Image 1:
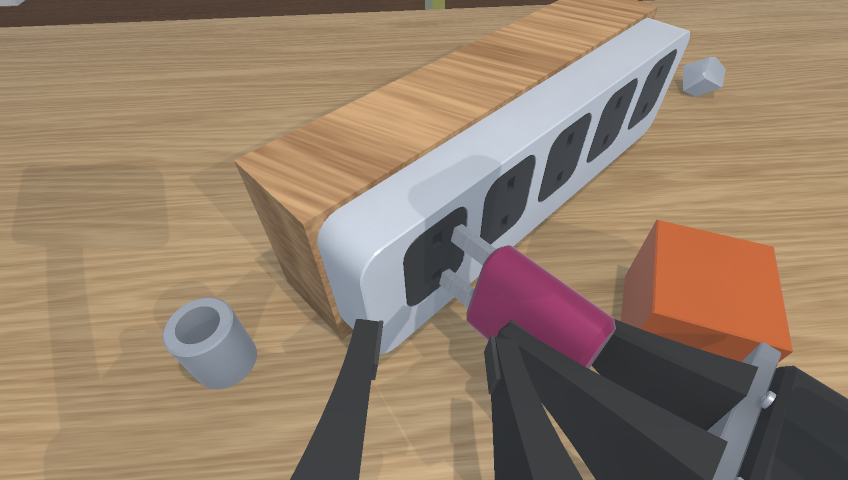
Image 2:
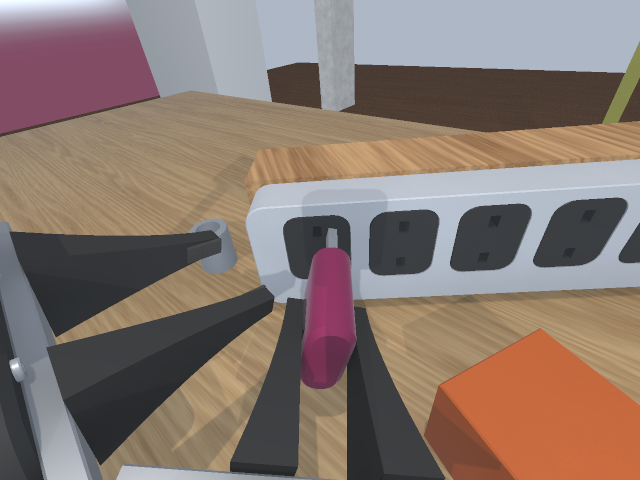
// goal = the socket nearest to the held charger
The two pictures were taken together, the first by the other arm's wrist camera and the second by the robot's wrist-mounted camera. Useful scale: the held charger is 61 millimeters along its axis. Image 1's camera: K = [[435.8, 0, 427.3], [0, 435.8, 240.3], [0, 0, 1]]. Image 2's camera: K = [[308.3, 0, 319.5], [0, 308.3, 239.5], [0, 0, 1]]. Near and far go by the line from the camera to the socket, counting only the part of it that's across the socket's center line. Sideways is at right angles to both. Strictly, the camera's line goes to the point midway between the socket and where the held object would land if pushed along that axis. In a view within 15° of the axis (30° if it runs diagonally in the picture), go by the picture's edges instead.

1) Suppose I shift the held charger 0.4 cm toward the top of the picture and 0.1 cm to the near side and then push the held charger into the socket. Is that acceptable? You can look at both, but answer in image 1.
Not yet. That move goes the wrong way. Twist the held charger 15.1° counterclockwise, as seen from its rear end. Shift the held charger 0.4 cm toward the bottom of the picture and 0.1 cm to the near side. Then guide it straight in.
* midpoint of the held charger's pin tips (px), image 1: [449, 254]
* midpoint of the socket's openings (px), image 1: [437, 259]
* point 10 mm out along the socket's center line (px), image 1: [456, 274]
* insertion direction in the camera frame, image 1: [-0.70, -0.54, 0.47]
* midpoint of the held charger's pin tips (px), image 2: [326, 251]
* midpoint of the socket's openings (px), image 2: [318, 250]
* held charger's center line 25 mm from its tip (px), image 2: [326, 287]
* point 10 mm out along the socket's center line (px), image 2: [318, 263]
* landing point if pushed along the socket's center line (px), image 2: [326, 248]
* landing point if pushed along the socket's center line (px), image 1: [445, 251]
